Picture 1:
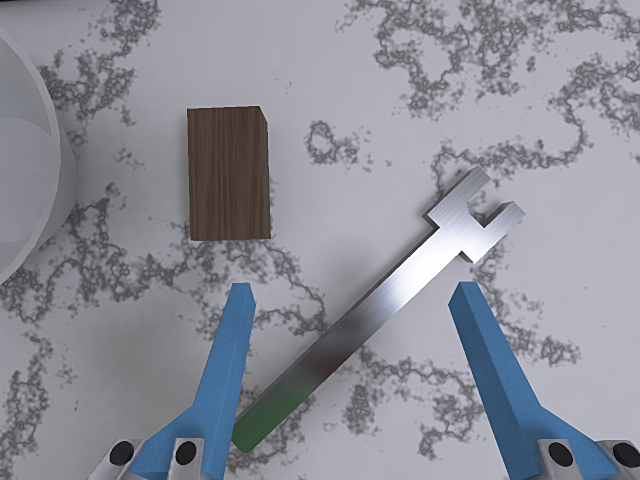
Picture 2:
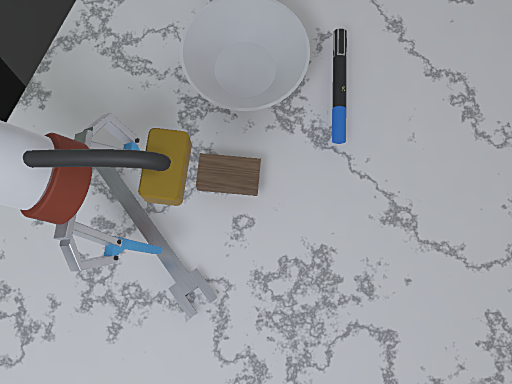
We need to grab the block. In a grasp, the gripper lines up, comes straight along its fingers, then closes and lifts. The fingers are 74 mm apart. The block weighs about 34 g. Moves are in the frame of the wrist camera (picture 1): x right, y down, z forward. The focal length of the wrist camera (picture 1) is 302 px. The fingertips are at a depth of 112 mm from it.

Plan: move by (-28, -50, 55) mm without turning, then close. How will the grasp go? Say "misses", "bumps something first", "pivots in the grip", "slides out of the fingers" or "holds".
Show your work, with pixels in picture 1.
Open fingertips: (225, 186) and (359, 185)
Their height above the table: 9 mm
Way in: a finger hits the block at (206, 225).
Answer: bumps something first

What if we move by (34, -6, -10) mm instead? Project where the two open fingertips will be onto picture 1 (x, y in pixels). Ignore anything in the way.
(347, 282) and (568, 281)

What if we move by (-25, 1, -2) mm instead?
(181, 297) and (385, 296)
